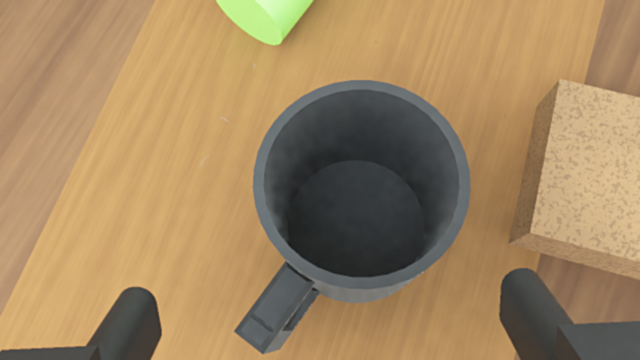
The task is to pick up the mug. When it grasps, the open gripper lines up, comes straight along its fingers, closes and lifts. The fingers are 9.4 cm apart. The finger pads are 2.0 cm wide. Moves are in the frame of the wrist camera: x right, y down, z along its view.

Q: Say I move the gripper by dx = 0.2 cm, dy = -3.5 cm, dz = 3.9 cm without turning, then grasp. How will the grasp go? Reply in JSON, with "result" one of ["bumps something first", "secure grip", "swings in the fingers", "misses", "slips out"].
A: {"result": "secure grip"}

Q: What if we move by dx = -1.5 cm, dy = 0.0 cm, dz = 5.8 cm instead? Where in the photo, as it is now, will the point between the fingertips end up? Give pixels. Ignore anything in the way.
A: (285, 272)

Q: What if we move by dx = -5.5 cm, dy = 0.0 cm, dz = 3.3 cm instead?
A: (164, 285)

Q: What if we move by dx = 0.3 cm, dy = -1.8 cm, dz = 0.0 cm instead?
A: (339, 240)

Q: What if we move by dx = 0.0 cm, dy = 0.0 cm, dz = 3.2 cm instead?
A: (326, 284)

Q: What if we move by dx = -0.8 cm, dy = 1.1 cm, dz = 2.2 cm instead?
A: (302, 326)

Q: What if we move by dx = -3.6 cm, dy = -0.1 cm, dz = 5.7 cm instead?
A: (230, 270)

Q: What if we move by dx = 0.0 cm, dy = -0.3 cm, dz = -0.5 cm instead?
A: (328, 300)
